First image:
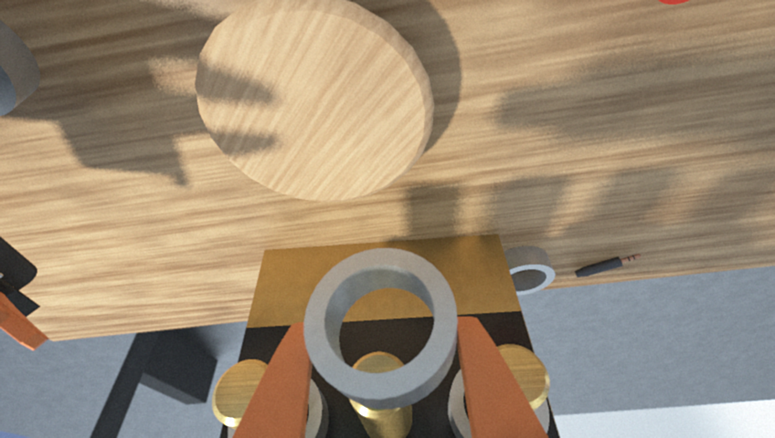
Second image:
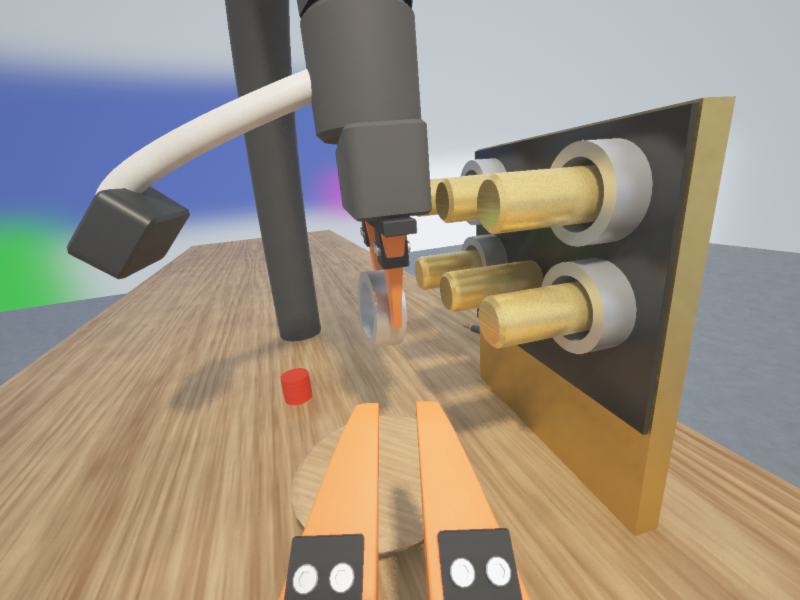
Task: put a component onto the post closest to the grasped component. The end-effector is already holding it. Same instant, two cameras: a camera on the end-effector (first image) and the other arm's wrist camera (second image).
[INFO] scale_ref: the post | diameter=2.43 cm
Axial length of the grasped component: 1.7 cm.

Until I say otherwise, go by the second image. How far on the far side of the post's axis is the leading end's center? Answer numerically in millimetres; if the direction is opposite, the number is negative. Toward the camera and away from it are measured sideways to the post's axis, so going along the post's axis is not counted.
7.4
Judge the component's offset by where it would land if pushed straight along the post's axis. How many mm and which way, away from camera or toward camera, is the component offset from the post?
7.4 mm away from the camera.
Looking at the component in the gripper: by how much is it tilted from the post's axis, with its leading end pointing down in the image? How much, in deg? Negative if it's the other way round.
3
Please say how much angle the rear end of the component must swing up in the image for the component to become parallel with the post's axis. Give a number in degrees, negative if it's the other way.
-3
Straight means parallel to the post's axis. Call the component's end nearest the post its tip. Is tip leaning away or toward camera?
away
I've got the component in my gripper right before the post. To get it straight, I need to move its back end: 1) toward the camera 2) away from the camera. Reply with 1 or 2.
2
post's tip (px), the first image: (377,381)
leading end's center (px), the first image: (387,333)
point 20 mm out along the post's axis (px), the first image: (372,363)
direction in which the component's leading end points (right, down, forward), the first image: [0.14, 0.58, 0.80]
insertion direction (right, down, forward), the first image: [0.07, 0.66, 0.75]
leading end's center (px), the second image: (394,306)
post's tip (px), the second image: (445,292)
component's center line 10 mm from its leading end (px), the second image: (378,308)
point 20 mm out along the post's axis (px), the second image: (413,298)
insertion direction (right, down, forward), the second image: [0.96, -0.15, 0.22]
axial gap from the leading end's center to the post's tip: 30.6 mm
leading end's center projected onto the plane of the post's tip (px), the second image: (442,299)
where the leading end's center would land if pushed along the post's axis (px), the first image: (392,365)
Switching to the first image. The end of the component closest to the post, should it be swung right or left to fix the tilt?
It should be swung left.
